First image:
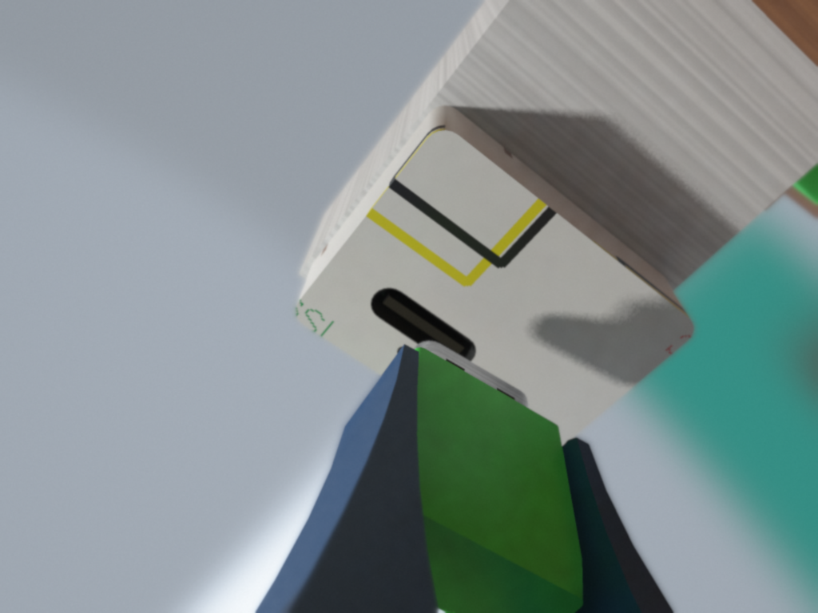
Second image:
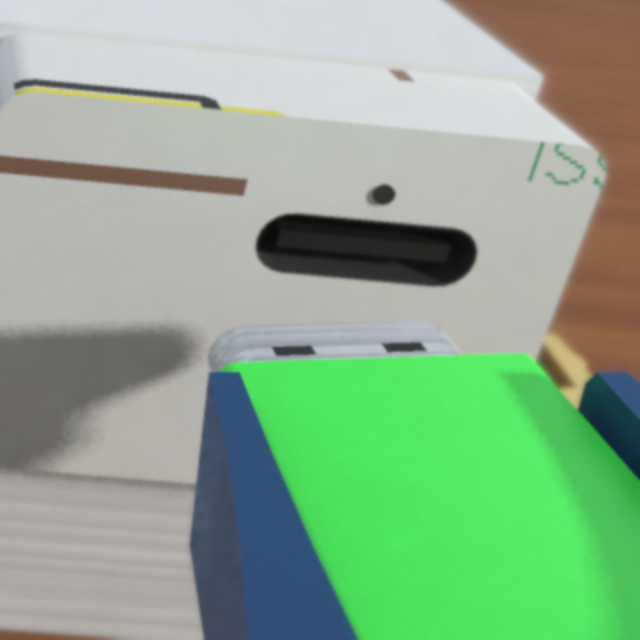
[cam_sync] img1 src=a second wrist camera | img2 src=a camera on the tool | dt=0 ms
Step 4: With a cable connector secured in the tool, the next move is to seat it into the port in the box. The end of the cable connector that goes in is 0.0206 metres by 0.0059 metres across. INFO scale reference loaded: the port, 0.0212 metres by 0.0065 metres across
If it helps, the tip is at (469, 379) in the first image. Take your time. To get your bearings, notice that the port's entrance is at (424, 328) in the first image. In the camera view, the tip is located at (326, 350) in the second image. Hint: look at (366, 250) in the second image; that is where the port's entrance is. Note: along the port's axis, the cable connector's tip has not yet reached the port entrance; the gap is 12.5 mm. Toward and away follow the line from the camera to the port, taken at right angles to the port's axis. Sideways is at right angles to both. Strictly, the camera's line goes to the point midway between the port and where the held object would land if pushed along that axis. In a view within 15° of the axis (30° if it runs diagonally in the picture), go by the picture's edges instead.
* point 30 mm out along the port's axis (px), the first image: (417, 445)
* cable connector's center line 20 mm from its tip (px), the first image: (468, 465)
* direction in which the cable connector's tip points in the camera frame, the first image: [0.09, -0.46, 0.89]
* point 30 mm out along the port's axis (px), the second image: (512, 468)
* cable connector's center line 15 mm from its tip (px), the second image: (400, 472)
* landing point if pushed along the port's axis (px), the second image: (286, 273)
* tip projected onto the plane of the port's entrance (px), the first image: (467, 337)

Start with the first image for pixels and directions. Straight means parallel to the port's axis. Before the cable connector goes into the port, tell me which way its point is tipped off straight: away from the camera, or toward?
Away

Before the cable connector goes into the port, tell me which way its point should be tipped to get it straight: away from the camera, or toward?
Toward

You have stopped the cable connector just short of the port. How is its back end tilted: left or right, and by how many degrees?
Left, 2°

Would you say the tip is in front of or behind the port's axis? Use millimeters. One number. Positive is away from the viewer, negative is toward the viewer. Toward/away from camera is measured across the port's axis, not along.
1.8

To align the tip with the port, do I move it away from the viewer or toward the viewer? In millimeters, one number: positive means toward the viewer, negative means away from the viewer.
1.8

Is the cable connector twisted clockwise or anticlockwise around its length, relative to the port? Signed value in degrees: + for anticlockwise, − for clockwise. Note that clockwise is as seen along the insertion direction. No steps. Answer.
6

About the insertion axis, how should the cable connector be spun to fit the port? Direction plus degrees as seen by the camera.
CW 6°
